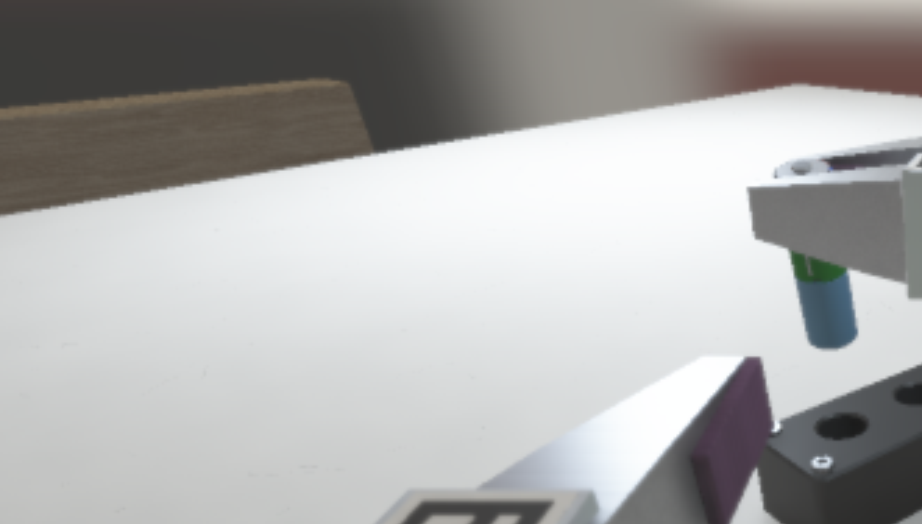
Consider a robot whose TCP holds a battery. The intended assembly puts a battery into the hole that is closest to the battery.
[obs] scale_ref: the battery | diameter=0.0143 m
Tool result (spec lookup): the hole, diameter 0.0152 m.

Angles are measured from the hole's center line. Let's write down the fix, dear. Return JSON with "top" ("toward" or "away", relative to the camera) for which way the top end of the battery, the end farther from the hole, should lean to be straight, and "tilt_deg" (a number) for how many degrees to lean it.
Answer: {"top": "away", "tilt_deg": 12}
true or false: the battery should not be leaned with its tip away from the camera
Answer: true
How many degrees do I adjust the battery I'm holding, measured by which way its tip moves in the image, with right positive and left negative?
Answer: -4°
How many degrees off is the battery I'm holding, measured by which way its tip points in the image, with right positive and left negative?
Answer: 4°
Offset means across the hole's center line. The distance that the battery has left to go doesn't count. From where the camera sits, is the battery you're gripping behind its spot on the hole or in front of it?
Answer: In front
